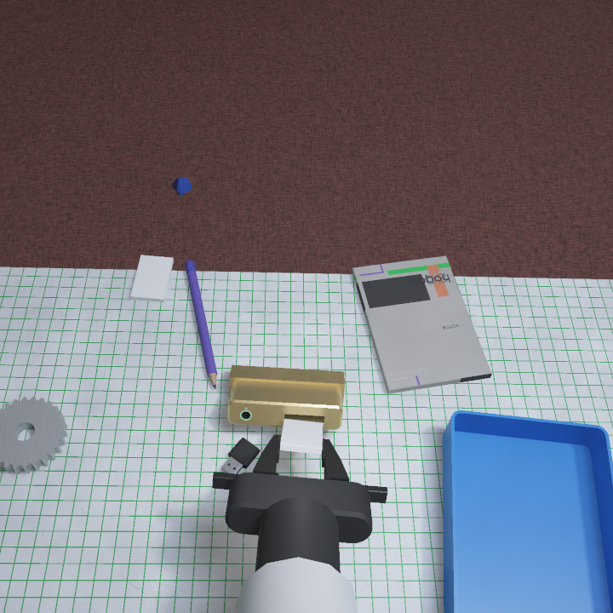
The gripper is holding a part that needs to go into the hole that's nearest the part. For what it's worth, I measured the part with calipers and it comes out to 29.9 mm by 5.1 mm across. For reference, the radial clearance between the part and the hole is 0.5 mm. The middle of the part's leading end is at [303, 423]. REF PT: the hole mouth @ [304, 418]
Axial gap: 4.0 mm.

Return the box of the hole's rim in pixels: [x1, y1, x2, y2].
[284, 414, 324, 423]
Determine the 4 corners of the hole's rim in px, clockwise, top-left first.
[284, 414], [324, 416], [323, 423], [284, 420]
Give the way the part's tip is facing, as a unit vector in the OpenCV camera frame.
[0.03, -0.23, 0.97]
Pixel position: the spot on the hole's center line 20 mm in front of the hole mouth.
[303, 433]
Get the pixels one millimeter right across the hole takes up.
1.3
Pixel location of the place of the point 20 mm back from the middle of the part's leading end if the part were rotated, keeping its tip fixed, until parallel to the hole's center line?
[302, 438]
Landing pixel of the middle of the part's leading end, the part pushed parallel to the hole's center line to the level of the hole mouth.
[303, 420]
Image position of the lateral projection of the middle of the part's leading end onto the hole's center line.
[304, 421]
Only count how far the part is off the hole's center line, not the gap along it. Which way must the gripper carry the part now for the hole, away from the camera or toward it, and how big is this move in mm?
Toward the camera, 2 mm.
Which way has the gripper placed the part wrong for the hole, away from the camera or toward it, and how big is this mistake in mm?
Away from the camera, 2 mm.
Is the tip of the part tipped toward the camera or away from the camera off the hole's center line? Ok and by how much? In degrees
away, 11°
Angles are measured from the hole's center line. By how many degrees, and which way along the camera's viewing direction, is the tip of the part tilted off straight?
11° away from the camera
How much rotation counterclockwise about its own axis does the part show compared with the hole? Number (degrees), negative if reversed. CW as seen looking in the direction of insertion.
-2
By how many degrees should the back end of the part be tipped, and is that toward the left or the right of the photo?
2°, toward the right.
